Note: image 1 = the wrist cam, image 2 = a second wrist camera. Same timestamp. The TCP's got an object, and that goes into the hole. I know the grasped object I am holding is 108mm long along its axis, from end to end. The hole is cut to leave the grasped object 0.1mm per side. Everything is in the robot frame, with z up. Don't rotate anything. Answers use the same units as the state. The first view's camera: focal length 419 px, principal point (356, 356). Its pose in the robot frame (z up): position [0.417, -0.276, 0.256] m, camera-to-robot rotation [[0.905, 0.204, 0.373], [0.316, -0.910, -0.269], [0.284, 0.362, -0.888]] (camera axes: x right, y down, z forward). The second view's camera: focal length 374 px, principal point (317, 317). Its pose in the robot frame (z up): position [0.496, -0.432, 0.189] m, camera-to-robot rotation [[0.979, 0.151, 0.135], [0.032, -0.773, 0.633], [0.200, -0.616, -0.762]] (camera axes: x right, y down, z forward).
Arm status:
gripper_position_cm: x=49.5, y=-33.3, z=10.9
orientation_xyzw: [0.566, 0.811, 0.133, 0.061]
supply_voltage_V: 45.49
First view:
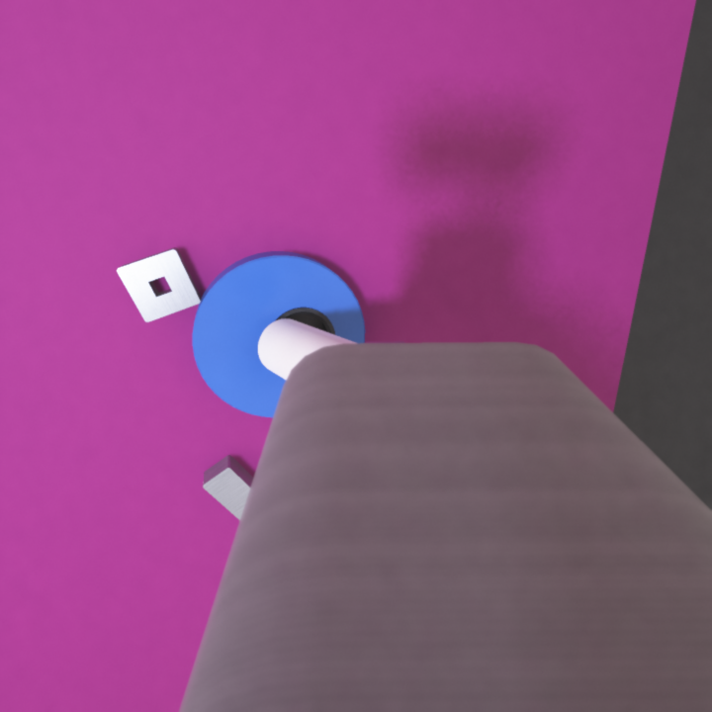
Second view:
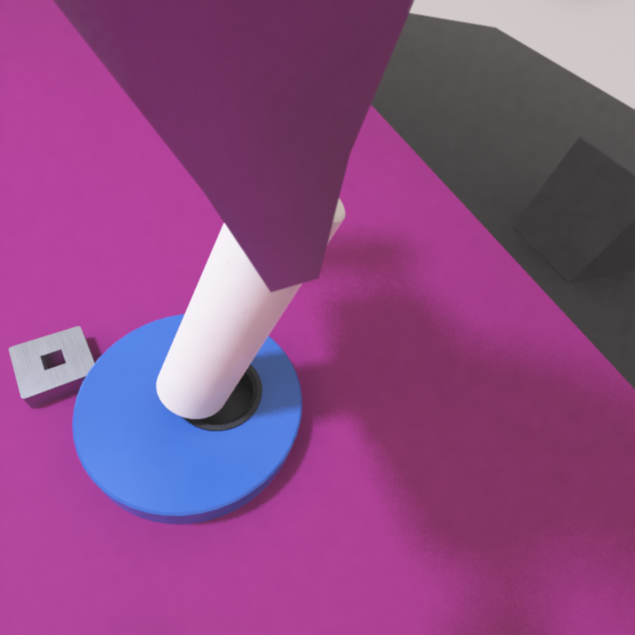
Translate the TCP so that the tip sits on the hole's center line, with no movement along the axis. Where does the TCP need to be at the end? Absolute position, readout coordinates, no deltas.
x=50.6, y=-32.9, z=10.9
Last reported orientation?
[0.566, 0.811, 0.133, 0.061]
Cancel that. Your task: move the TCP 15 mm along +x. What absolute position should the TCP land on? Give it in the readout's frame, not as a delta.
x=51.0, y=-33.3, z=10.9
